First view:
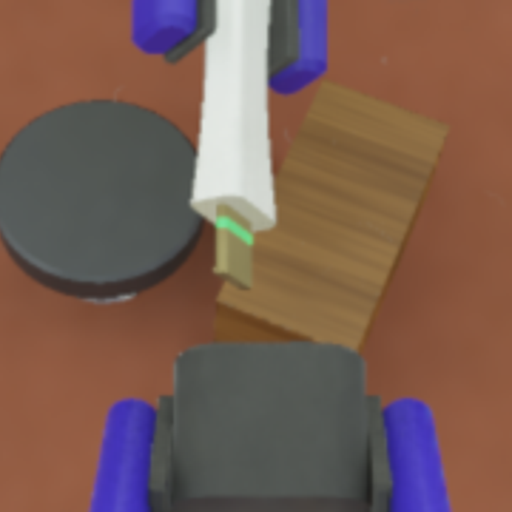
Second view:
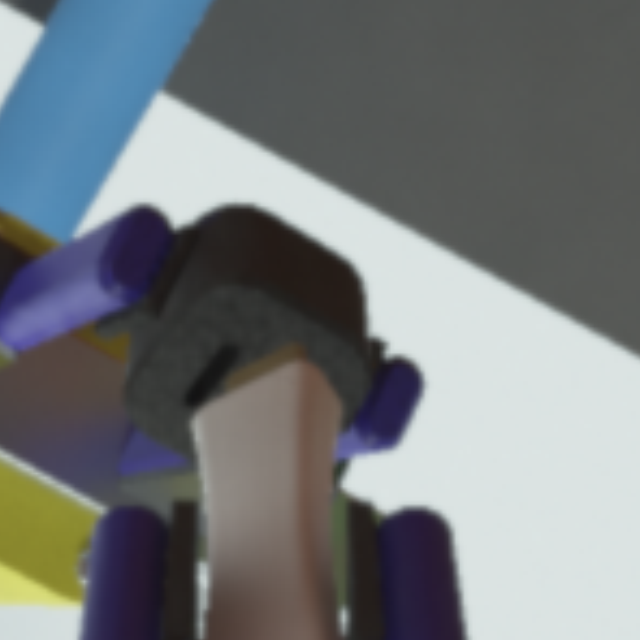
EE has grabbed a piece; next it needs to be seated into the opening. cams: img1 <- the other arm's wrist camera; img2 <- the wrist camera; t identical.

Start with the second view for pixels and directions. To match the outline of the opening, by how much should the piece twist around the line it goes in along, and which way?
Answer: Anticlockwise, 25°.

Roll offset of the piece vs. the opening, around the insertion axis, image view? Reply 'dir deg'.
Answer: cw 25

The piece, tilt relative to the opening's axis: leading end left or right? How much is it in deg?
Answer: left, 1°

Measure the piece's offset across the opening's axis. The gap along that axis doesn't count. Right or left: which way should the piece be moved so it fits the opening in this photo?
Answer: left

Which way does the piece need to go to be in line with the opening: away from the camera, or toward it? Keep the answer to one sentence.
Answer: It needs to go away from the camera.

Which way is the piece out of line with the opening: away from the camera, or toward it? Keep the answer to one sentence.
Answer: It is out of line toward the camera.

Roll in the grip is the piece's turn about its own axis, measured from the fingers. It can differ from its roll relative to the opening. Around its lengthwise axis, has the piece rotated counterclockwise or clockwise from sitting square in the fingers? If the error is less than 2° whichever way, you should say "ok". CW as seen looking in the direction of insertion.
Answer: counterclockwise

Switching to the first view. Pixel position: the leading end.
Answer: (233,281)

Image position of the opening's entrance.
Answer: (236,364)

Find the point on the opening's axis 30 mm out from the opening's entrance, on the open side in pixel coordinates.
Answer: (237,115)

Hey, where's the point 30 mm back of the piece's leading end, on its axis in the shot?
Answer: (236,59)

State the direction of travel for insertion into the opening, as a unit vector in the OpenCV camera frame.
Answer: [0.00, 0.95, -0.31]

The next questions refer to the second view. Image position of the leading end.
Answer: (265,365)

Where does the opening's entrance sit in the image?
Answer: (211,375)

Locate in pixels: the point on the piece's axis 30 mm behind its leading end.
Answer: (270,569)

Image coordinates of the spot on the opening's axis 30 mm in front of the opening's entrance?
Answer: (202,564)

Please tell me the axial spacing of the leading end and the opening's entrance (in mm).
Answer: 12.9 mm

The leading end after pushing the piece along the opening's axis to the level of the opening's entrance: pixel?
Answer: (266,294)

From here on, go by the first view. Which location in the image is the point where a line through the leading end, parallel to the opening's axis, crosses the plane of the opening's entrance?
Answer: (232,386)
